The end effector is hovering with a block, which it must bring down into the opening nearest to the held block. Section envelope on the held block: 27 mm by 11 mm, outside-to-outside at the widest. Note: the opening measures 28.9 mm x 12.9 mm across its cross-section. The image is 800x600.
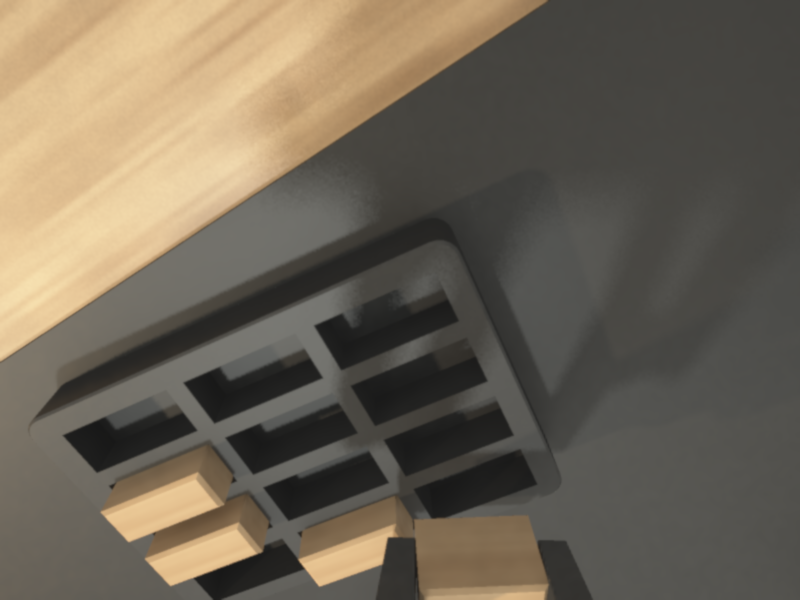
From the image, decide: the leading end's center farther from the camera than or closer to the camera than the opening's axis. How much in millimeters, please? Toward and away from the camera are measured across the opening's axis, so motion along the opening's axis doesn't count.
farther, 4.0 mm
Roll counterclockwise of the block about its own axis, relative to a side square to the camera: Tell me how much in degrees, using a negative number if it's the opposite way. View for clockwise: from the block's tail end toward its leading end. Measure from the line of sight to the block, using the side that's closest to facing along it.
-9
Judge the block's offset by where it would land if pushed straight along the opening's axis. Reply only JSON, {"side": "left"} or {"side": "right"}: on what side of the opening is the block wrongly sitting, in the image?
{"side": "left"}
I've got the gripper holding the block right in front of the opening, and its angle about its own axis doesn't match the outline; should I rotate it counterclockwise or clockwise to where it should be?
Rotate it 24° counterclockwise.
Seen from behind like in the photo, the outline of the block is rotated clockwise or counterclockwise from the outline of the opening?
clockwise
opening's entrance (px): x=475, y=486
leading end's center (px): x=469, y=531
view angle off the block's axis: 47°
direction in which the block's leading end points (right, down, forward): [-0.03, -0.43, 0.90]
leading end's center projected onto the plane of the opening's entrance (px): x=464, y=500
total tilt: 1°
